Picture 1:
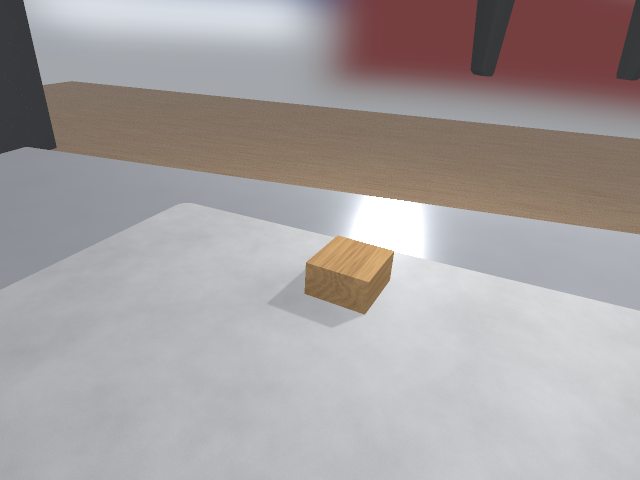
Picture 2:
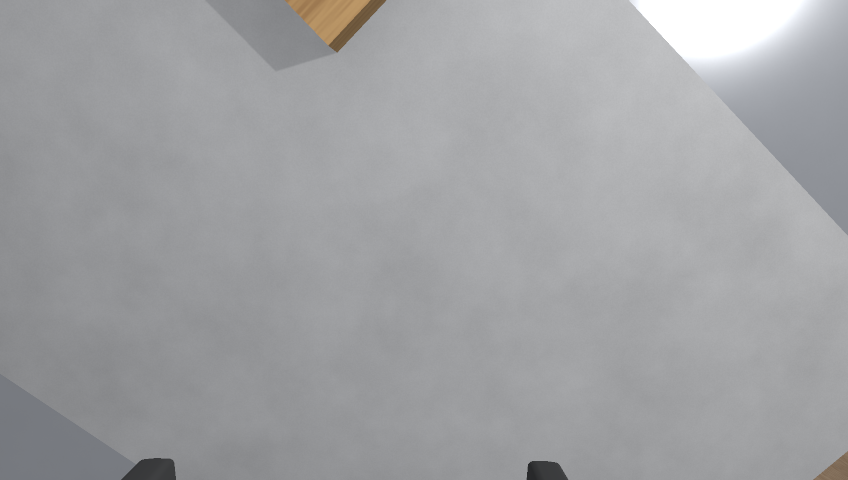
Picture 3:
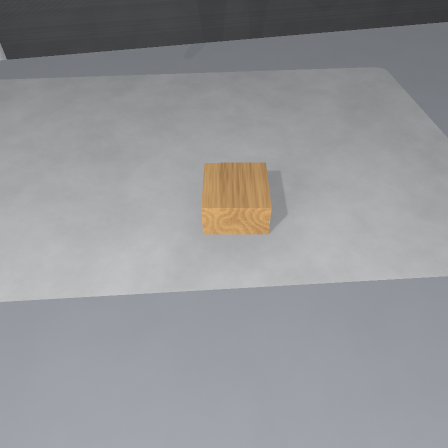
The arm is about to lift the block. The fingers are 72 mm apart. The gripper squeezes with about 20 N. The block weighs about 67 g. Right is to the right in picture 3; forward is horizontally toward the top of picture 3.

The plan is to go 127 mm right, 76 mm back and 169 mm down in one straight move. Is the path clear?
No.
